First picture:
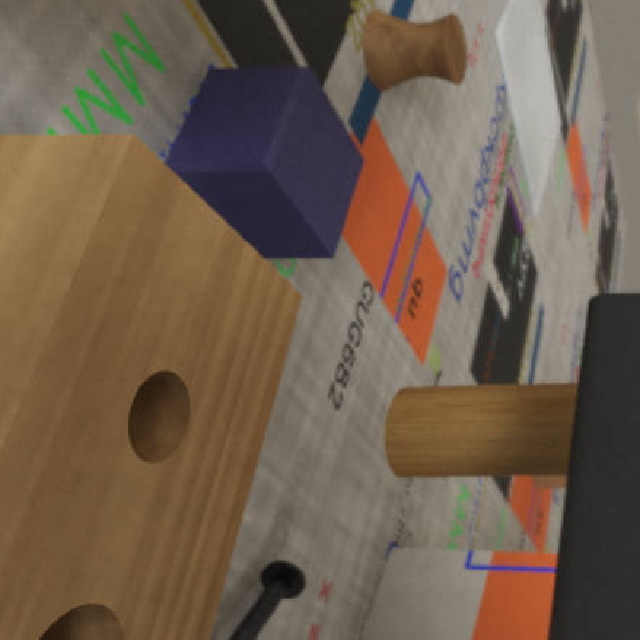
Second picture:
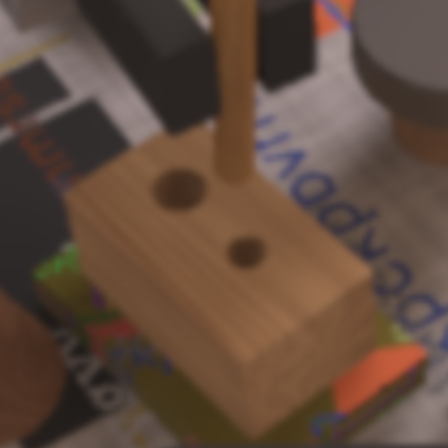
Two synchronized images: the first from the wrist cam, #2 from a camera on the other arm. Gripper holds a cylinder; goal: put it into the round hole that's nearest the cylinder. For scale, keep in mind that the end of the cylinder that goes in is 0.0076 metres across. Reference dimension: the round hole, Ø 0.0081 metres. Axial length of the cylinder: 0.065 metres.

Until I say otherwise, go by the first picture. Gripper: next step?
Swing the cylinder's rear end 2.1° toward the bottom of the picture and 3.4° to the far side, pivoting on its tip. Shift the cylinder 0.9 mm toward the top of the picture. Then slide it straight in.
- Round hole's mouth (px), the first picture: [160, 416]
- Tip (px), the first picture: [404, 431]
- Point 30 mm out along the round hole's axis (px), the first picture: [491, 423]
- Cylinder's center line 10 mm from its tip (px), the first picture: [517, 429]
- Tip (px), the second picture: [234, 169]
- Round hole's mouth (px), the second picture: [246, 252]
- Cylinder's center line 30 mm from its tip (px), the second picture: [232, 43]
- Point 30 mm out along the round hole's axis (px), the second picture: [234, 143]
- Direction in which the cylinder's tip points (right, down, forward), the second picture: [-0.03, 0.56, 0.83]
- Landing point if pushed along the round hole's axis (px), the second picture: [243, 249]
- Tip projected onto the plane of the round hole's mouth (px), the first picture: [157, 426]
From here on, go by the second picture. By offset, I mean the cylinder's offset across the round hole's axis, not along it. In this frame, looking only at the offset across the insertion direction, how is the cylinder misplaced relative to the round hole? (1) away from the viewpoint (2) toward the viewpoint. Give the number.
1
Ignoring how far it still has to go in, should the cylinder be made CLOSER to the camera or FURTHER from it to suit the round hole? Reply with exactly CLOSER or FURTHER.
CLOSER
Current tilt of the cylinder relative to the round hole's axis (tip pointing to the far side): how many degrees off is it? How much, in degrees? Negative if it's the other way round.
-1.3
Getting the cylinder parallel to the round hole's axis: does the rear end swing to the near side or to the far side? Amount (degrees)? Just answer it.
Near side, 1.3°
